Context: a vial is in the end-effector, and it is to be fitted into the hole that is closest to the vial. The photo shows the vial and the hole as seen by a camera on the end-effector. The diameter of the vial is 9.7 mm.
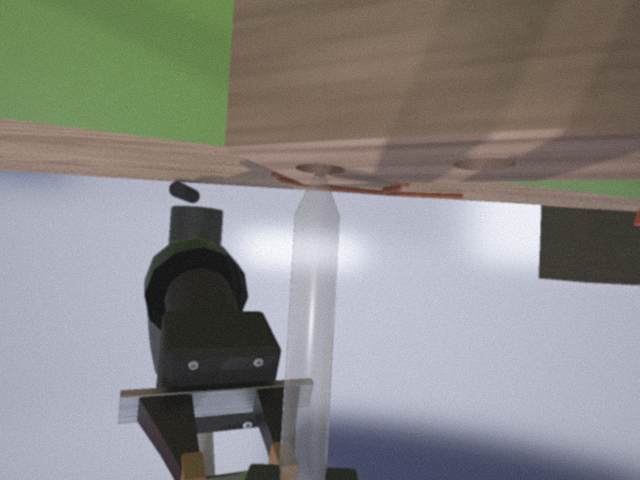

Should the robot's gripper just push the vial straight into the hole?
Yes. It's lined up and straight, so push it straight in.
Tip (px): [319, 175]
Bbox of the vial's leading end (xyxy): [313, 174, 325, 176]
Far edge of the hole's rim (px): [320, 174]
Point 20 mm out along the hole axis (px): [315, 262]
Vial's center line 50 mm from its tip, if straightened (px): [306, 412]
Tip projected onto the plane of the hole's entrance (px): [319, 169]
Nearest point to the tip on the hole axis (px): [320, 175]
